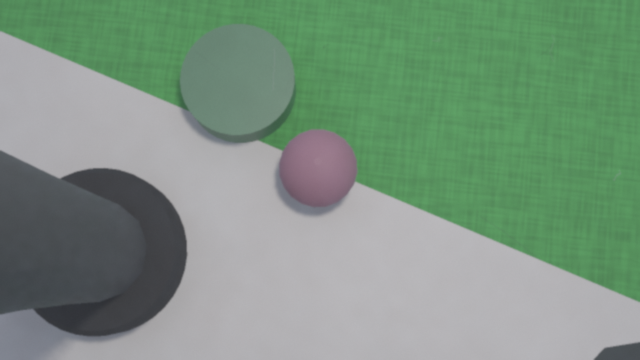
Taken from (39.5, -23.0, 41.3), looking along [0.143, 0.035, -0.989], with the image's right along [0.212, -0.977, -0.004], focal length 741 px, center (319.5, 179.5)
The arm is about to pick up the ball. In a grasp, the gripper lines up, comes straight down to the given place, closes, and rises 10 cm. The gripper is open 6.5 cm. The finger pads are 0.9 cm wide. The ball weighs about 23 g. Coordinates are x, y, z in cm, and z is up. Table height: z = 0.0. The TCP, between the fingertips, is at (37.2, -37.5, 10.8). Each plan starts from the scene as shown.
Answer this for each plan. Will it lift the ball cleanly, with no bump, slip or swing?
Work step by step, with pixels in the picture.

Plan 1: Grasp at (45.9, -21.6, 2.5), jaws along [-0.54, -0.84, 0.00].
Open fingertips: (280, 124) and (366, 209)
Their height above the table: 2.5 cm
Way in: clear.
The fingers overlap it by 1.7 cm from their tips.
Width at the pads: 4.0 cm
Once gripped, the pads press on it about 10° from head-on.
Weight: about 23 g
Center of mass: (318, 168), 0.2 cm horizontally from the middle of where it's gripped
The pads can hold that.
Answer: Yes

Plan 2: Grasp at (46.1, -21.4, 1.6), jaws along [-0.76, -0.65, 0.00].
Open fingertips: (291, 114) and (348, 217)
Their height above the table: 1.6 cm
Way in: a finger hits the cylinder at (282, 112).
Answer: No

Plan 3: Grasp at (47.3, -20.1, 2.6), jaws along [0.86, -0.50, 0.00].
Open fingertips: (259, 179) and (341, 90)
Their height above the table: 2.6 cm
Way in: clear.
The fingers overlap it by 1.0 cm from their tips.
They only catch its edge, so the first finger pushes it aside.
Answer: No

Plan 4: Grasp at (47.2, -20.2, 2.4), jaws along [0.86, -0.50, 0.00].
Open fingertips: (260, 182) and (342, 94)
Their height above the table: 2.4 cm
Way in: clear.
The fingers overlap it by 1.4 cm from their tips.
They meet a corner or a slope.
That's too steep for friction to hold.
Answer: No

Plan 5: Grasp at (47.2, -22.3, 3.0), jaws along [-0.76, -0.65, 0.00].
Open fingertips: (312, 91) and (371, 198)
Their height above the table: 3.0 cm
Way in: clear.
The fingers overlap it by 0.9 cm from their tips.
They meet a corner or a slope.
That's too steep for friction to hold.
Answer: No
